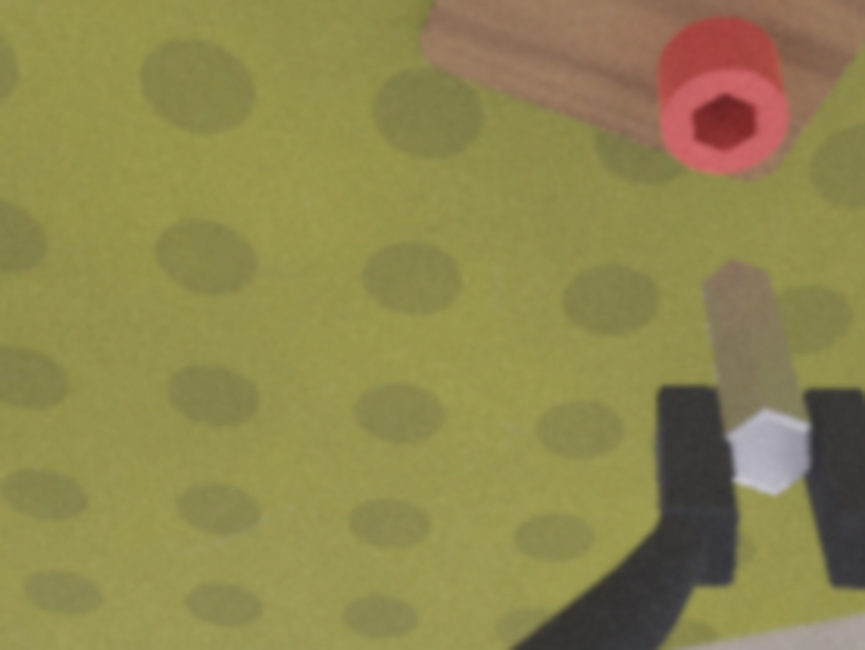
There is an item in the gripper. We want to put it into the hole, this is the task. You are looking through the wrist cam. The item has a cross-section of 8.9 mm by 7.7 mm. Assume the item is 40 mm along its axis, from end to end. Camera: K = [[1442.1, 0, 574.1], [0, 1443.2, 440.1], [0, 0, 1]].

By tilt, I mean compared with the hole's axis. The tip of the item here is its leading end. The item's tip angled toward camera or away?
away

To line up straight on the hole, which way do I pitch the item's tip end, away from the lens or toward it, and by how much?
Toward the lens, 21°

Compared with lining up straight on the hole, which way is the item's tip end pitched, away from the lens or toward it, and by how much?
Away from the lens, 21°

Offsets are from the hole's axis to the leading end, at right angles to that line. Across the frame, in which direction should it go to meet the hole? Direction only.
right

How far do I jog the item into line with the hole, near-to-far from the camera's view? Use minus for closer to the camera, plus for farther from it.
-1.7 mm

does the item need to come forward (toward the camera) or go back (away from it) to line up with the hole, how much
forward, 1.7 mm

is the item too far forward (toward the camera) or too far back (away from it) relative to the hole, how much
too far back, 1.7 mm
